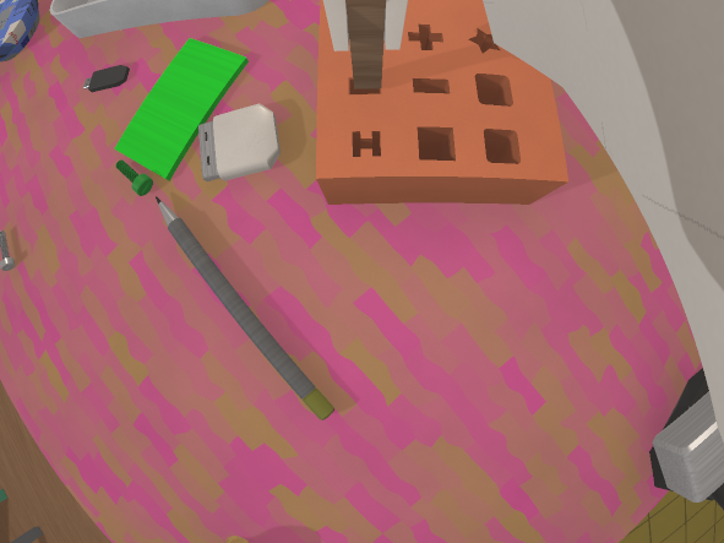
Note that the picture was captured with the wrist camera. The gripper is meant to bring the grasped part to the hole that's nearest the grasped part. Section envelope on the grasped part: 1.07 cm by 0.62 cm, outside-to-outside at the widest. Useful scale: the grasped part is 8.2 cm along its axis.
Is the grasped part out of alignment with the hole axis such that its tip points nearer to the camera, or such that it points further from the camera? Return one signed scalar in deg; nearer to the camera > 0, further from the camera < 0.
-3.5
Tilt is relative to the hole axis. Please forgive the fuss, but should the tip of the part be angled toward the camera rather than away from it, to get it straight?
Yes
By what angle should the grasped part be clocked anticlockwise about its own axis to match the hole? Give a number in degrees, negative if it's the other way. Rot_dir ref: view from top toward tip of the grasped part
0.0
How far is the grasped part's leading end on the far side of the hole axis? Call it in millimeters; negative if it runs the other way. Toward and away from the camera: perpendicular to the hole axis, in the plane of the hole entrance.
0.0
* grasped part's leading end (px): (367, 82)
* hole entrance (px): (364, 85)
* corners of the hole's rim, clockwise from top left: (349, 78), (379, 77), (380, 93), (349, 93)
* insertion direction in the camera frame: [0.03, 0.04, 1.00]
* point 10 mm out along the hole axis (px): (364, 72)
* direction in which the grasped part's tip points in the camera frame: [0.03, -0.03, 1.00]
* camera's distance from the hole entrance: 16.2 cm
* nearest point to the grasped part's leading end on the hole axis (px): (364, 82)
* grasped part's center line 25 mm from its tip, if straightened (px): (366, 45)
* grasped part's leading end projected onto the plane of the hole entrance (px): (367, 85)
